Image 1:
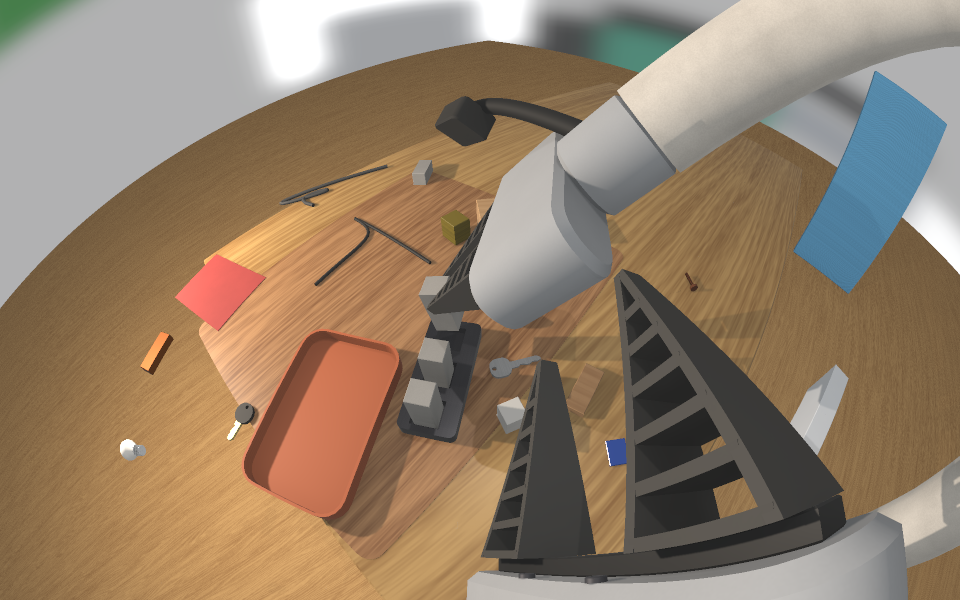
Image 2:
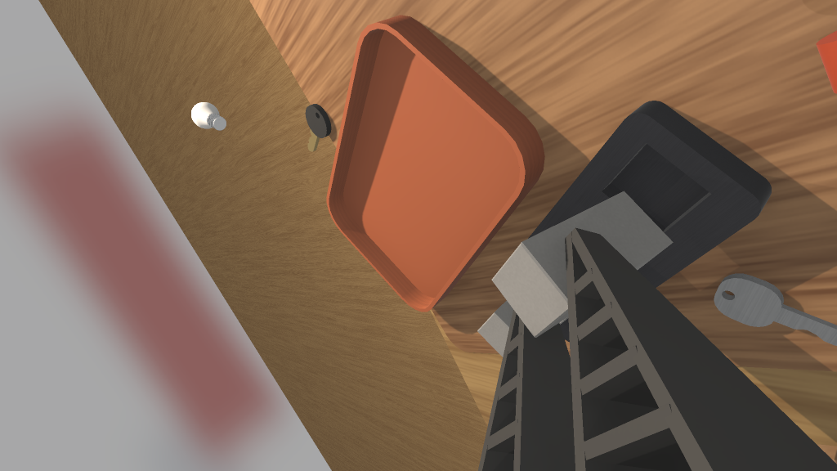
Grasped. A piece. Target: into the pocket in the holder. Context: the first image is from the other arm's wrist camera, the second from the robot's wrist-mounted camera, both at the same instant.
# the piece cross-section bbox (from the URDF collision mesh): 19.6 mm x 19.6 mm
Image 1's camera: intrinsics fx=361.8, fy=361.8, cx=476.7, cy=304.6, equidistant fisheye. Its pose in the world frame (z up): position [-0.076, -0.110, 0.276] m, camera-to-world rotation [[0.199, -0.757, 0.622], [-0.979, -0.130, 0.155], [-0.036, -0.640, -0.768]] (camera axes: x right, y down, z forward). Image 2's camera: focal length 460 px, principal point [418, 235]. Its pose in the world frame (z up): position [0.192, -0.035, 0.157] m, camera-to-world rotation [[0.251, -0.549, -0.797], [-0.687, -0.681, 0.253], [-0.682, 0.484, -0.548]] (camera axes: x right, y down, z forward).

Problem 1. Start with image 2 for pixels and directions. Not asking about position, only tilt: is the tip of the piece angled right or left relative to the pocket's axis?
Right

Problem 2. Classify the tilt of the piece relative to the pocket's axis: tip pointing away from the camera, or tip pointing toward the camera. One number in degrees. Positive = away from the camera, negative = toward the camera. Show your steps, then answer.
Tip at [627, 234]
30 mm back along its center line: [563, 271]
If it were straight, that would be at [579, 288]
The difference has a component of 1.3 px toward the camera
At about 2.58 px/mm, that's 1.3 / 2.58 = 0.5 mm
Its tail end leans asin(0.5 / 30) = 1° that way, so its tip points away from the camera
Answer: 1
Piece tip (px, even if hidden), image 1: [450, 321]
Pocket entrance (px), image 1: [449, 338]
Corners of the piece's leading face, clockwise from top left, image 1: [443, 313], [463, 313], [458, 330], [437, 330]
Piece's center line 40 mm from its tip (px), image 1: [435, 288]
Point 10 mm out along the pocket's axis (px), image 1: [448, 331]
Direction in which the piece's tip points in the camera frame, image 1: [0.23, 0.66, 0.72]
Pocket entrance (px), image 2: [651, 192]
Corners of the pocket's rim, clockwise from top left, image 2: [645, 142], [711, 194], [657, 238], [601, 191]
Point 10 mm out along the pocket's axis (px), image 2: [639, 206]
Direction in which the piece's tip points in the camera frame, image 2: [0.80, -0.34, 0.49]
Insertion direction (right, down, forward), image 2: [0.68, -0.48, 0.55]
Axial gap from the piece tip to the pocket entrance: 24.7 mm
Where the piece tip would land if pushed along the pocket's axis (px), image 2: [659, 198]
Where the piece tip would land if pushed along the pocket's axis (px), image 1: [453, 338]

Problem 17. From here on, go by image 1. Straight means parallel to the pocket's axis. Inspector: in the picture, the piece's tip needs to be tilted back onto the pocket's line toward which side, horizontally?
Left

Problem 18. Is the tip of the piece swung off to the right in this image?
Yes.
